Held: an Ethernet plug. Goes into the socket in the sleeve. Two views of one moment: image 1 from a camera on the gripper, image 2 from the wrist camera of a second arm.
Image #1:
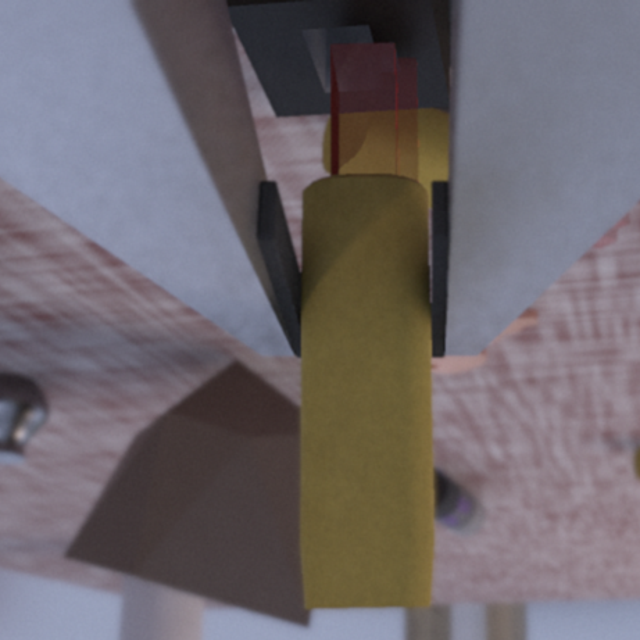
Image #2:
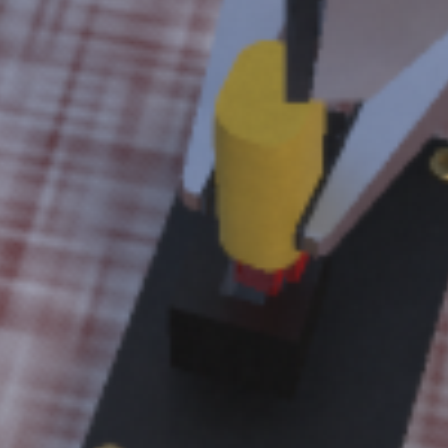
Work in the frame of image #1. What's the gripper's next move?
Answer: Swing the Ethernet plug's back end 6° to the near side, pivoting on its tip. Roll it 7° counterclockwise, as seen from its back end. Move the Ethernet plug 2 mm left and 2 mm to the far side. Then guide it straight in.

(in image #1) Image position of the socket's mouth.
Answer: (345, 60)

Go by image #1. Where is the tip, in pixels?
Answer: (365, 68)

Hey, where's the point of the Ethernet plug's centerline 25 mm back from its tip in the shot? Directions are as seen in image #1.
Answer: (367, 292)

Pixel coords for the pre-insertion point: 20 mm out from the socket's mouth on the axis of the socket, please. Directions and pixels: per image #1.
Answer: (341, 227)

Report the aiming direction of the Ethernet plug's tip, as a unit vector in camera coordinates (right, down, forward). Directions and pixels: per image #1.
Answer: [-0.02, -0.98, 0.19]

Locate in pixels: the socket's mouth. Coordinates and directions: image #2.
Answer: (252, 265)

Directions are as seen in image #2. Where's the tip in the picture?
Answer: (270, 257)

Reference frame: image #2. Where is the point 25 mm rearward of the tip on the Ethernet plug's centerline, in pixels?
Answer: (269, 192)

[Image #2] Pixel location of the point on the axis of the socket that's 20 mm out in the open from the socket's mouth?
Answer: (255, 202)

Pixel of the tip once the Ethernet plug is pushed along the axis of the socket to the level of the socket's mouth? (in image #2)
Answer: (269, 263)

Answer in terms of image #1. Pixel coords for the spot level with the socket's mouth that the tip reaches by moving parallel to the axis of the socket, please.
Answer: (366, 52)

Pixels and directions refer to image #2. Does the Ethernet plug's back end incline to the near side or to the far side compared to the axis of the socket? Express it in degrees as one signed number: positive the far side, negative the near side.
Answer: -6

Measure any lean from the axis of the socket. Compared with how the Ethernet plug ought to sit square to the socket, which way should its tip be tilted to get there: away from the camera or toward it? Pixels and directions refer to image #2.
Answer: Toward it

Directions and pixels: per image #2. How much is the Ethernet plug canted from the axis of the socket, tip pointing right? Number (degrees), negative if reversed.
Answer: 1
